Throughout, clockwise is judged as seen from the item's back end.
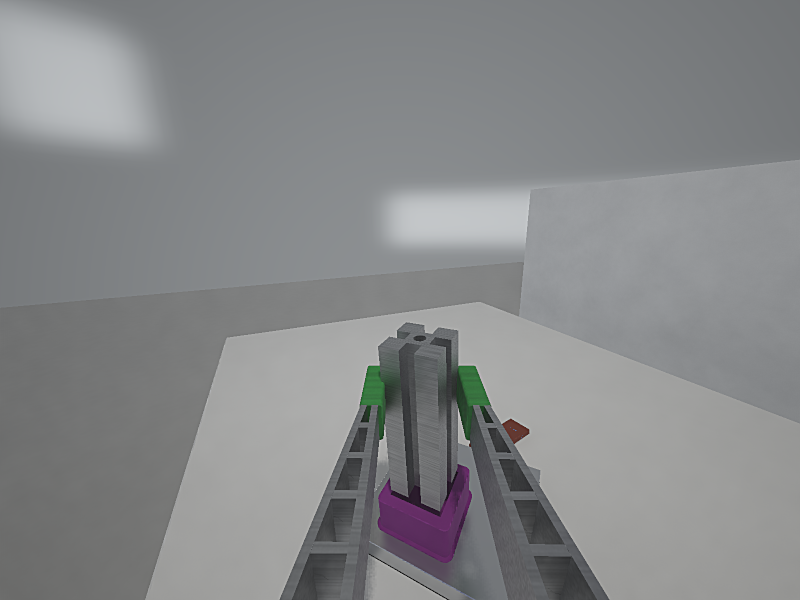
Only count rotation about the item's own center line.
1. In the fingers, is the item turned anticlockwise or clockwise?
clockwise
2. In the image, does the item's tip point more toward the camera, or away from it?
away
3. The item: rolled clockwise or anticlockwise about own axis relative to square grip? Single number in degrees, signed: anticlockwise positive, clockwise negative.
-27
